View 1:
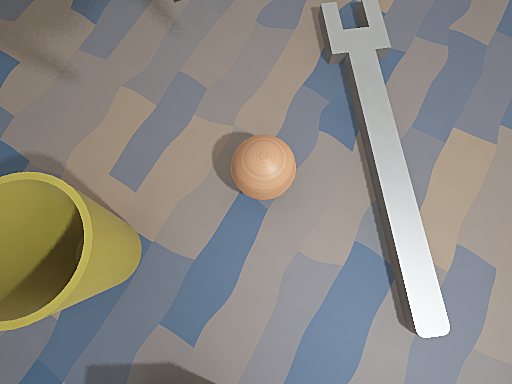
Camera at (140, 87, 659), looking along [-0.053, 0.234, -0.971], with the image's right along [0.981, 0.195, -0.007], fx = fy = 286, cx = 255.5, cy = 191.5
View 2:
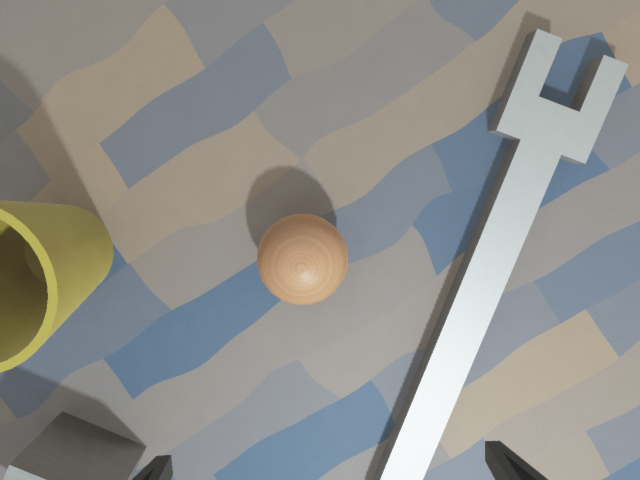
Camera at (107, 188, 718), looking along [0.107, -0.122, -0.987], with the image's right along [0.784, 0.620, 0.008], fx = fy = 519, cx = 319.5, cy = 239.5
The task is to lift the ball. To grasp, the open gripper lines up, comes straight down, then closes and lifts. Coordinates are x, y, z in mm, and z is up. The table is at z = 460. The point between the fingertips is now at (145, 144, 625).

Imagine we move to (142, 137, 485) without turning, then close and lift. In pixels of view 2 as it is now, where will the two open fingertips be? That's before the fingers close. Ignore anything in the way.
(241, 294) and (372, 288)

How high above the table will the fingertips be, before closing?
25 mm

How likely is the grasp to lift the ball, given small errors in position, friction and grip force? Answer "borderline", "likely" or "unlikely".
unlikely
